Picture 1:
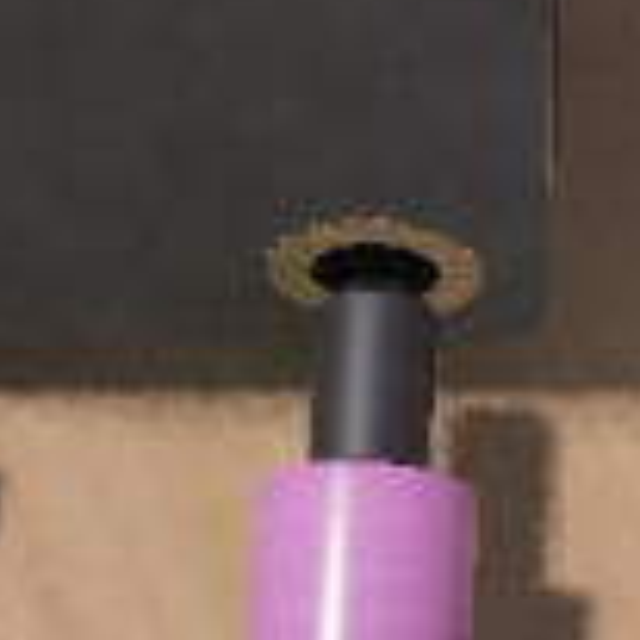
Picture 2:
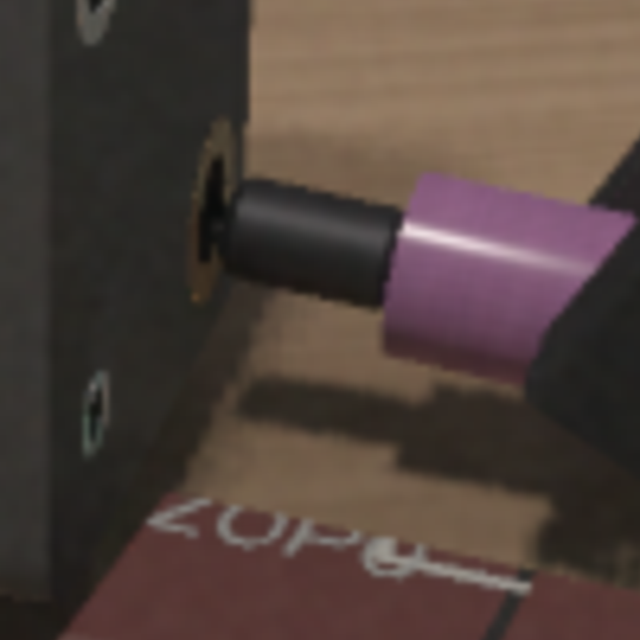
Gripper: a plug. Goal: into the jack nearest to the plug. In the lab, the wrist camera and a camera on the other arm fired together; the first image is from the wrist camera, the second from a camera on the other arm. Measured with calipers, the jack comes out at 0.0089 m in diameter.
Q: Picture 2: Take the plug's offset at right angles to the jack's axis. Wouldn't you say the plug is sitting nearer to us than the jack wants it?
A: No

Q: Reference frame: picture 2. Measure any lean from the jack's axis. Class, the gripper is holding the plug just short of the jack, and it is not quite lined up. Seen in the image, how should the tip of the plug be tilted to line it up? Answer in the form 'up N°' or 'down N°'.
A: down 5.3°

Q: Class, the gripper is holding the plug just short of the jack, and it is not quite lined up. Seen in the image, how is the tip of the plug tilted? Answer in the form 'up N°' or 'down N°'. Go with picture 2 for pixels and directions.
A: up 5.3°

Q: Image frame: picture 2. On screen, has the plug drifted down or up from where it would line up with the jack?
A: Down

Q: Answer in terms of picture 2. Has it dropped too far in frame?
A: Yes

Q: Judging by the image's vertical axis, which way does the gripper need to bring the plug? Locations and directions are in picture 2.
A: Up
